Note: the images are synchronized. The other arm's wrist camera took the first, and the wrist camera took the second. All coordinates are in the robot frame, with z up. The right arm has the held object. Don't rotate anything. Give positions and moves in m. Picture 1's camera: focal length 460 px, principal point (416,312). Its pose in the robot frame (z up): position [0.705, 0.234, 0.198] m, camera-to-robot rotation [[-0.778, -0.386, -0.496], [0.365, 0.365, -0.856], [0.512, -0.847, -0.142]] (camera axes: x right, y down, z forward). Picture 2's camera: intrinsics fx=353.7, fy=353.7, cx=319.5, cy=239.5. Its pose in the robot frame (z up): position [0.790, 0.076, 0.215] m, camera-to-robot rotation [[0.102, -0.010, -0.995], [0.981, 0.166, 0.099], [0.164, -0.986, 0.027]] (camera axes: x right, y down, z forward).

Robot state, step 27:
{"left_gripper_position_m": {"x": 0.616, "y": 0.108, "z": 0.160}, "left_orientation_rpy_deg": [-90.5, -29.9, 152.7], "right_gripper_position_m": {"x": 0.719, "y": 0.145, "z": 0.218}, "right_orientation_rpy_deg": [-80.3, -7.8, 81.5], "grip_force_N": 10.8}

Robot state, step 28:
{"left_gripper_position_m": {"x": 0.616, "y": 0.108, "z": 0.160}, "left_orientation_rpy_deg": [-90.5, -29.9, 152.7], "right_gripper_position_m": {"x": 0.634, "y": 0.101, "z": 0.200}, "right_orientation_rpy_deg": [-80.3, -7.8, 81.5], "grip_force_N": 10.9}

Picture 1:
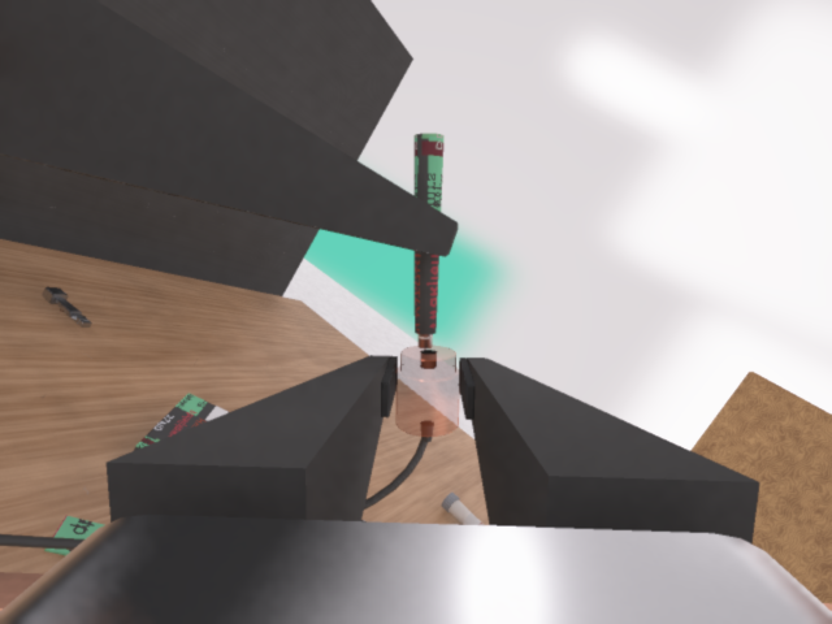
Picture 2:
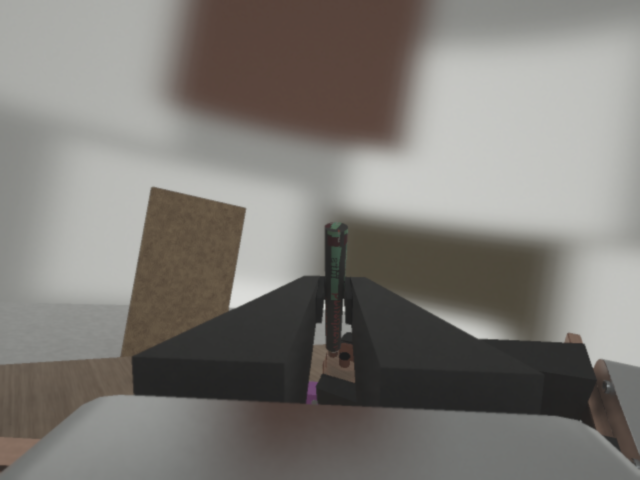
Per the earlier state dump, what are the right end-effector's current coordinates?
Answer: {"x": 0.634, "y": 0.101, "z": 0.200}
